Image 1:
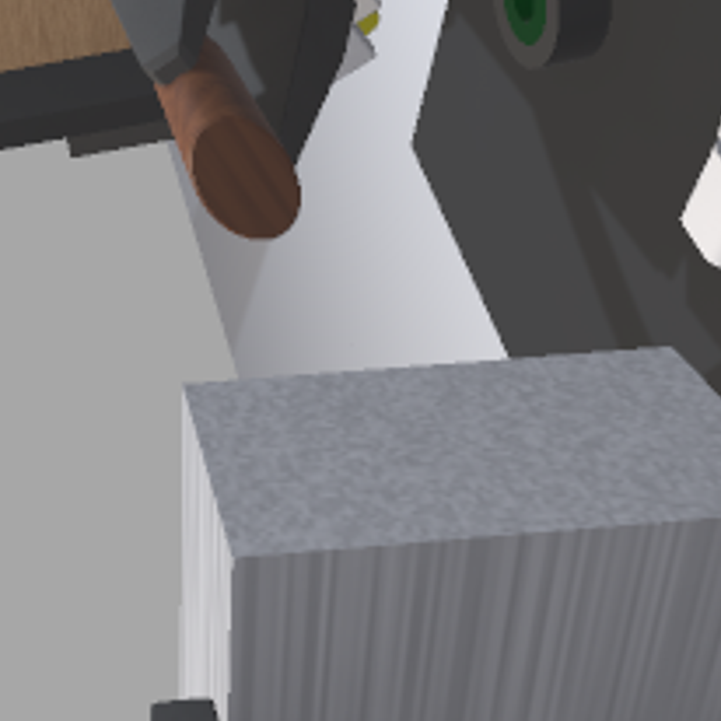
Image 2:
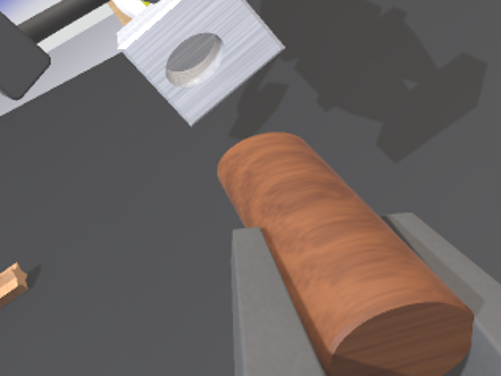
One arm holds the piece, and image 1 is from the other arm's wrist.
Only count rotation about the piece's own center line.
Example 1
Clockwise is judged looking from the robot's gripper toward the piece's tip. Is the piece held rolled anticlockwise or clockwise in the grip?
anticlockwise
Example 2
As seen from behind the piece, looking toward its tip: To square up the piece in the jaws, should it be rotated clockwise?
yes
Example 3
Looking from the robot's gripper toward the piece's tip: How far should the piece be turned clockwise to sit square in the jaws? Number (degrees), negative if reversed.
6
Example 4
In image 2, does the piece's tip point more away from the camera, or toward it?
away
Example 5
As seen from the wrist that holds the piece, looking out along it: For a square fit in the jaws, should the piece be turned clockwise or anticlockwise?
clockwise
